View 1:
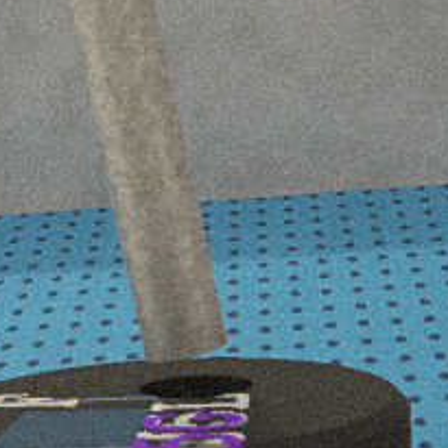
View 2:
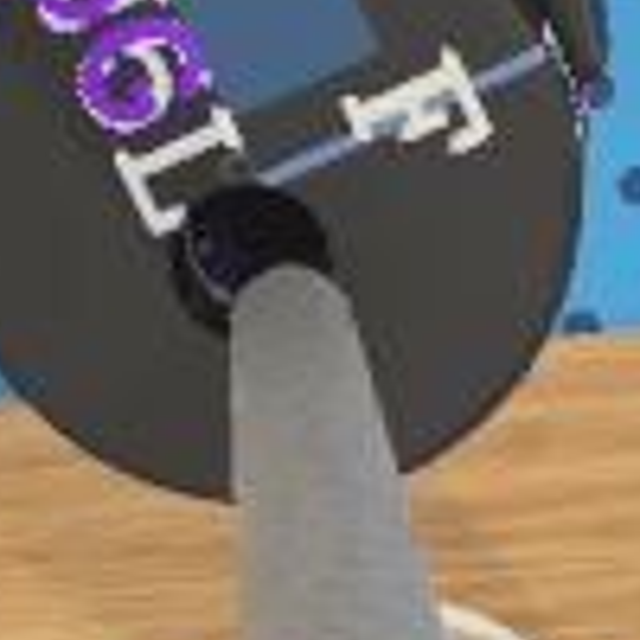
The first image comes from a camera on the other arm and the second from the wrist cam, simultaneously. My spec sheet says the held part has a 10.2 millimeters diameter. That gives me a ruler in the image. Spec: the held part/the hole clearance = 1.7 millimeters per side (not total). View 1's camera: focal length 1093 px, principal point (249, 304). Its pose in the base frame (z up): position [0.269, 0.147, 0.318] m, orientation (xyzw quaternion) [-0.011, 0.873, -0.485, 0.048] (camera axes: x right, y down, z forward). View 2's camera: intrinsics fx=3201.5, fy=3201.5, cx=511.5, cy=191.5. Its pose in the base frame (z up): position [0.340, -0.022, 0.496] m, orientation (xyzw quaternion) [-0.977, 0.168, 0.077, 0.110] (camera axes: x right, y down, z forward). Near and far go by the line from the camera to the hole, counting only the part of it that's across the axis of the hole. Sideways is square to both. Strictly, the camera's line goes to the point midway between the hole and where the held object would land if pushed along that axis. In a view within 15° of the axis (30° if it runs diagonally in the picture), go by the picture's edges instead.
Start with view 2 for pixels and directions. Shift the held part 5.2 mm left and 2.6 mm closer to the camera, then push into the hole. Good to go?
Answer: No. Swing the held part's back end 4° left and 9° farther from the camera, pivoting on its leading end. Then make that move, and slide it straight in.
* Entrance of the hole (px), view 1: (196, 386)
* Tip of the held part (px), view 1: (186, 350)
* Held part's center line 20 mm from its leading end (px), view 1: (151, 189)
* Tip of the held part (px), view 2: (290, 327)
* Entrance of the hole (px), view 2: (250, 263)
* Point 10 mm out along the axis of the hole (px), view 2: (236, 293)
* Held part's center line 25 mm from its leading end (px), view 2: (299, 378)
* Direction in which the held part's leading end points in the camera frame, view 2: [-0.09, -0.11, 0.99]
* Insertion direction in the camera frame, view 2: [0.04, -0.22, 0.97]
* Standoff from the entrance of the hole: 3.5 mm
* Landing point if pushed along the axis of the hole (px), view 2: (295, 316)
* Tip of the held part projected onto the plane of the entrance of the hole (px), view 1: (188, 377)

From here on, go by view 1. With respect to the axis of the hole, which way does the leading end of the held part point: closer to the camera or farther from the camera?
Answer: Farther

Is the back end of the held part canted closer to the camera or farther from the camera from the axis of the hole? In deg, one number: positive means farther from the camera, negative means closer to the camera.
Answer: -2
